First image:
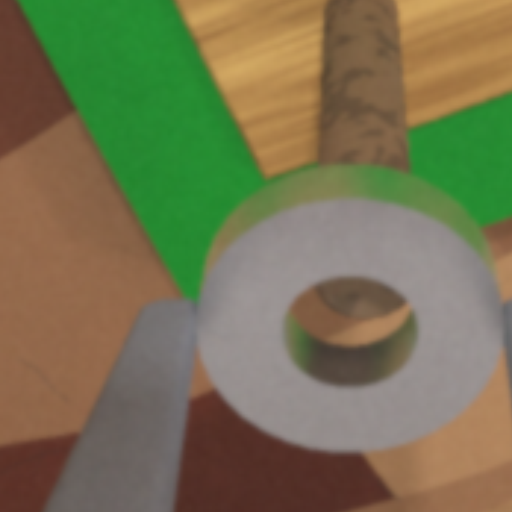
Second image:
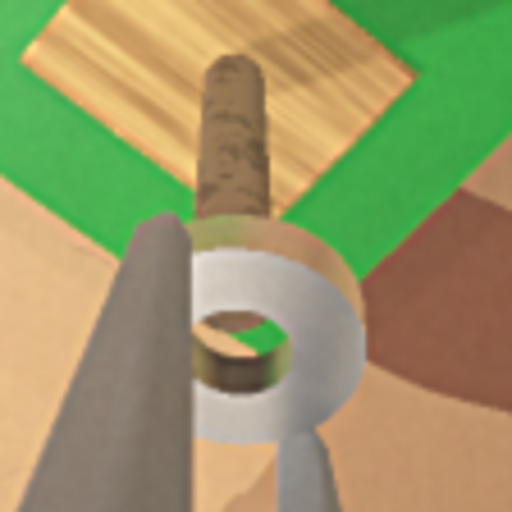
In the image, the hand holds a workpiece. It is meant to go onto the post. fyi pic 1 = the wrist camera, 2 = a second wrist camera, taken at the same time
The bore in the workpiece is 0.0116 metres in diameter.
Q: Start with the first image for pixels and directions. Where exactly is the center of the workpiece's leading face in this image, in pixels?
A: [350, 292]

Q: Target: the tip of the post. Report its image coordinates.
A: [365, 282]

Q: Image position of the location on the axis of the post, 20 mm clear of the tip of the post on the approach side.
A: [368, 430]

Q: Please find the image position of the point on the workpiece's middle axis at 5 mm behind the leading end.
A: [350, 323]

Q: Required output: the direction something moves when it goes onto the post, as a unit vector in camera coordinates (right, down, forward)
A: [0.00, -0.36, 0.93]

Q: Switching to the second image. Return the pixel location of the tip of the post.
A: [232, 302]

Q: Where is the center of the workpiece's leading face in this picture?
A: [241, 315]

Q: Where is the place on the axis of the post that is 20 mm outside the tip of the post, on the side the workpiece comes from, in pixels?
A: [231, 423]

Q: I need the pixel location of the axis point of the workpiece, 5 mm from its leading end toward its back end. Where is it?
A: [238, 344]

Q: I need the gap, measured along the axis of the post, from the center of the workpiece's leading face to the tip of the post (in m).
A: 0.0010

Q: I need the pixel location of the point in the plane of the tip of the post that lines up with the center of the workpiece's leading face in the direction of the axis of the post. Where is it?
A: [241, 310]

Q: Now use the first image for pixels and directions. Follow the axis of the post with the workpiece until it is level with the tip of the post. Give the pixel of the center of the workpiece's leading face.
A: [350, 286]

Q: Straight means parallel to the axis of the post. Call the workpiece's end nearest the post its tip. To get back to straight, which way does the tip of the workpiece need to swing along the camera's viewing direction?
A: Toward the camera

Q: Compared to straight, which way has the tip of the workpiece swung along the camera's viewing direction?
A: Away from the camera

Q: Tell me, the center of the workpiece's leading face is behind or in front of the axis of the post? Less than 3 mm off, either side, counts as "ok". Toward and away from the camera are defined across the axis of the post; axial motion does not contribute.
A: ok

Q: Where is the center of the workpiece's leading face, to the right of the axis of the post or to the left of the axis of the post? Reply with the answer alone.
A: Left

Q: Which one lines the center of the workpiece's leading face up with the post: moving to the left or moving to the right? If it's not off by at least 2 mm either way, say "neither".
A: neither

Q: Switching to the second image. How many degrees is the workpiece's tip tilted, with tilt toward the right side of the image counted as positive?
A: 3°

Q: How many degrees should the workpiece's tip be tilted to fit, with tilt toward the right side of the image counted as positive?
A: -3°
